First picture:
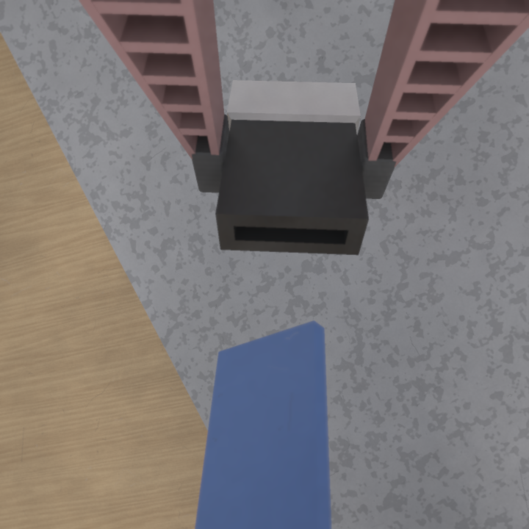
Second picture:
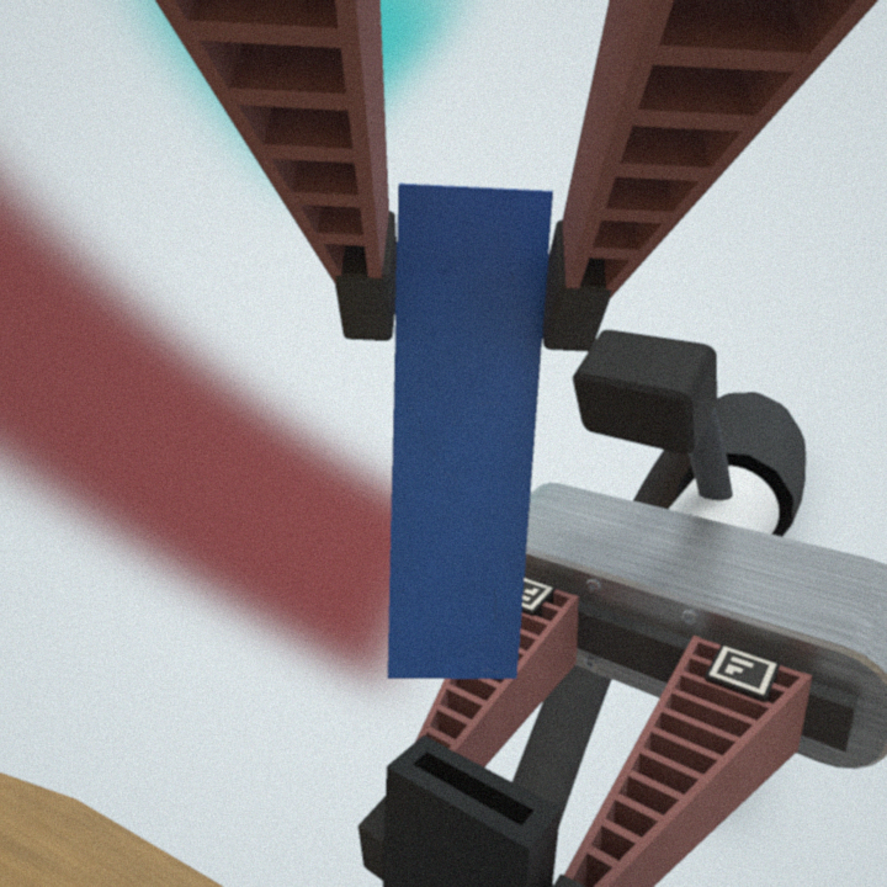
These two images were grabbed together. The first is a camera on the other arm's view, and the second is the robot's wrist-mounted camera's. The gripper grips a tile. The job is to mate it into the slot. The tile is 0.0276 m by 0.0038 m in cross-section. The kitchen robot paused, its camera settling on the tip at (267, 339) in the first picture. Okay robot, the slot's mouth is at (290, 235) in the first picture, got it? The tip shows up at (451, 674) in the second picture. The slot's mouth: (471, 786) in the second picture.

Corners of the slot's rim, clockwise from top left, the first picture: (233, 226), (348, 230), (345, 244), (234, 240)
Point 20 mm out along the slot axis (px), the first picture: (289, 300)
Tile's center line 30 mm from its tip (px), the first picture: (259, 489)
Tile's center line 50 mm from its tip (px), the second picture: (462, 449)
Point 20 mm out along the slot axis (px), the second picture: (476, 709)
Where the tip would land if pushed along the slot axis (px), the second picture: (445, 786)
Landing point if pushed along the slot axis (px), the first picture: (272, 243)

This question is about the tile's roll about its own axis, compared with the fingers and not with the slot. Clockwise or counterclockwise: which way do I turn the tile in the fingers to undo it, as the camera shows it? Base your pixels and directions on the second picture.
clockwise

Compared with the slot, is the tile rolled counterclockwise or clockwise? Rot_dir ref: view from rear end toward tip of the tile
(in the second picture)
Counterclockwise

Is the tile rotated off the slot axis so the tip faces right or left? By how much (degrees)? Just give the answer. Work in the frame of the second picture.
Right, 0.4°

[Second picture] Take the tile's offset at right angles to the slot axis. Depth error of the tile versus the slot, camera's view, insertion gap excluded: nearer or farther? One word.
nearer

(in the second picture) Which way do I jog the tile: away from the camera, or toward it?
away

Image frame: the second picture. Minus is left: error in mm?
-5.8 mm

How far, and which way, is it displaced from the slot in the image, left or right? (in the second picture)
5.8 mm left
